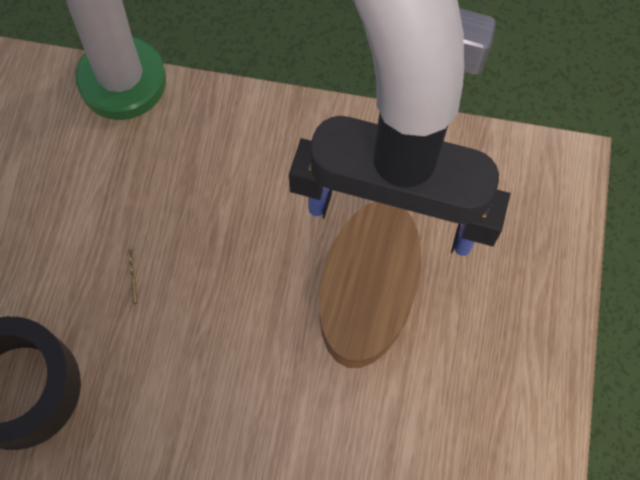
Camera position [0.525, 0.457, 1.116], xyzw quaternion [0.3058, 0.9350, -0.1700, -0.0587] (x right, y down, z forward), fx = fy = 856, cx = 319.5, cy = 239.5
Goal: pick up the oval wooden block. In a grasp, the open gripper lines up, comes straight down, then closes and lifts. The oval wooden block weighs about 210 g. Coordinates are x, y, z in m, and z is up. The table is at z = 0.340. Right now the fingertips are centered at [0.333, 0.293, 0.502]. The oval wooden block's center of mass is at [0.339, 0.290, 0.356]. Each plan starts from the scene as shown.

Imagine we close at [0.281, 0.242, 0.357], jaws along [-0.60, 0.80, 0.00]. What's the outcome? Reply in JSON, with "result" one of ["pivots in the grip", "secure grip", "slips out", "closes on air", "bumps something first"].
{"result": "slips out"}

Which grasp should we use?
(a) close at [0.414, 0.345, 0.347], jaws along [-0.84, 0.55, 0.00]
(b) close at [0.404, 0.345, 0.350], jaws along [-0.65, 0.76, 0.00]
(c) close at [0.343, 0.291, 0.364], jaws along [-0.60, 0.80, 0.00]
(c)

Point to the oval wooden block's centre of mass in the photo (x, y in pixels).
[369, 282]

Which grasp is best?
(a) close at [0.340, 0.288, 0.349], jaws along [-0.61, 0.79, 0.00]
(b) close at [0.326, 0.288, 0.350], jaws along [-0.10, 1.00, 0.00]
(a)

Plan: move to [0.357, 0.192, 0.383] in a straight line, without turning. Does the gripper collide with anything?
No

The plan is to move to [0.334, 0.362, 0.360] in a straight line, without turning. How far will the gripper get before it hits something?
About 0.145 m
